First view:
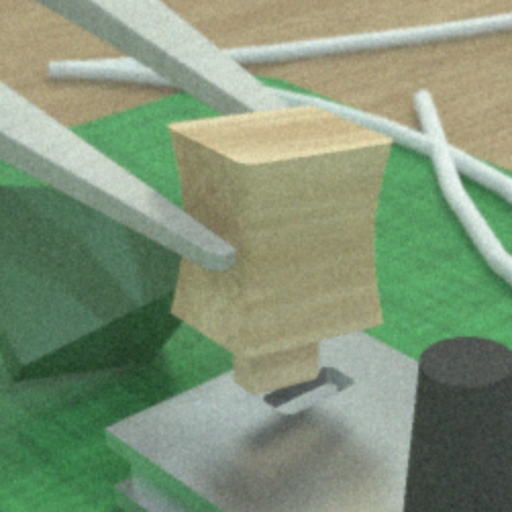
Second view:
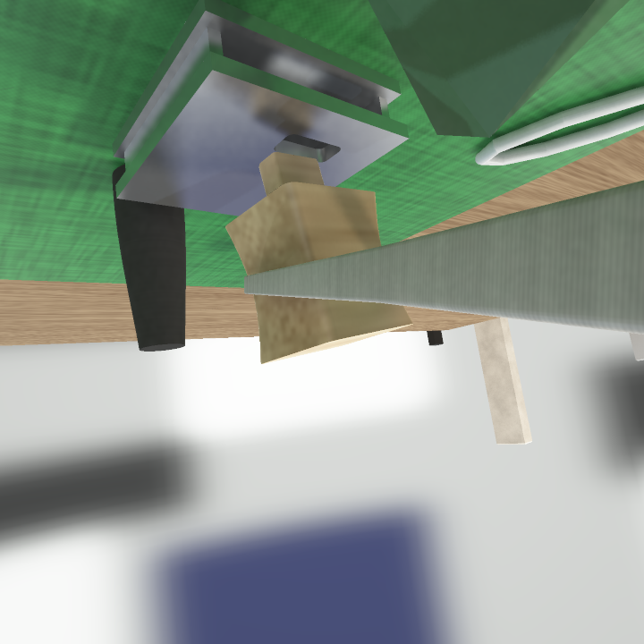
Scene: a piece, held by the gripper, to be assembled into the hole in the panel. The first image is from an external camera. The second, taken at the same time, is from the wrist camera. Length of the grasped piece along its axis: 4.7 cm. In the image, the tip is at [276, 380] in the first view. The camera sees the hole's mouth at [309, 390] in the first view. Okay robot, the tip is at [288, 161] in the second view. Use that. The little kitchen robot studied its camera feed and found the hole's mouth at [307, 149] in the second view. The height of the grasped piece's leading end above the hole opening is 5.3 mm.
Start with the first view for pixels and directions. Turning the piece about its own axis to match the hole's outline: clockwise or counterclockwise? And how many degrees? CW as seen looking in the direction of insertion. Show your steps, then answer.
Across its tip, its midline runs from [243, 389] to [308, 371]
Matched to the hole, that would run from [245, 390] to [306, 370]
So it's rolled about 5° clockwise
So: 5 deg counterclockwise
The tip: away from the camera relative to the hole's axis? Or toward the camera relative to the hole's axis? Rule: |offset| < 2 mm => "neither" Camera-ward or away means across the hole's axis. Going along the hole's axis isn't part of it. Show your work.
The first view: tip at [276, 380], hole at [309, 390]
The second view: tip at [288, 161], hole at [307, 149]
Let g be the gap along the axis, d the offset away from the first view's camera, and s the offset to the right in the first view
s ≈ -6.0 mm
In the first view it looks 2.2 mm out along the axis: 0.85 g + 0.53 d + 0.01 s = 2.2
In the second view it looks -5.3 mm across the axis (right is positive): 0.98 d + 0.19 s = -5.3
Solving: g = 5.3 mm, d = -4.2 mm
So: Toward
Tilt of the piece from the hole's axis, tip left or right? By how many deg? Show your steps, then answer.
Tip at [276, 380]
30 mm back along its center line: [279, 227]
If it were straight, that would be at [265, 234]
The difference has a component of 14.1 px right
At about 5.74 px/mm, that's 14.1 / 5.74 = 2.5 mm
Its back end leans asin(2.5 / 30) = 5° that way, so its tip points left
So: 5 deg left
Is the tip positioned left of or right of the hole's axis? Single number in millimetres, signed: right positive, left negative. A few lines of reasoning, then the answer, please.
Tip at [276, 380], hole at [309, 390]
Gap along the axis ≈ 5.3 mm
Pushed straight in, it lands at [278, 403]
Its miss has a component of 31.9 px left
Scale that way ≈ 5.33 px/mm
Offset = 31.9 / 5.33 = 6.0 mm
So: -6.0
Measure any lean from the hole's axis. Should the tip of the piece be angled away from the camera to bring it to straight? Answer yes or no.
yes
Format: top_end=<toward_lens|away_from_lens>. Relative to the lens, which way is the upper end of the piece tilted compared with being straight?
top_end=away_from_lens
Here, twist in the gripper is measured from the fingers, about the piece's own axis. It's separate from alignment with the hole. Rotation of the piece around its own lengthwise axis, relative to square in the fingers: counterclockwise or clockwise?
Clockwise
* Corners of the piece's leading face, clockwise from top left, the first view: [233, 382], [298, 365], [318, 377], [253, 395]
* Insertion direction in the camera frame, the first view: [-0.02, 0.84, 0.55]
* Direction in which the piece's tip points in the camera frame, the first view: [-0.08, 0.89, 0.44]
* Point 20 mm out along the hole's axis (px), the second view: [318, 221]
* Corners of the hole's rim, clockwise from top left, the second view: [270, 150], [290, 132], [343, 148], [322, 163]
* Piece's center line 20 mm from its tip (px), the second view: [309, 237]
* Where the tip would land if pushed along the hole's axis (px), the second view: [285, 142]
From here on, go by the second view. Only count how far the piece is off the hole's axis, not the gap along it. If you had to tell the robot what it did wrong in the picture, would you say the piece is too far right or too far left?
I'd say it's too far left.
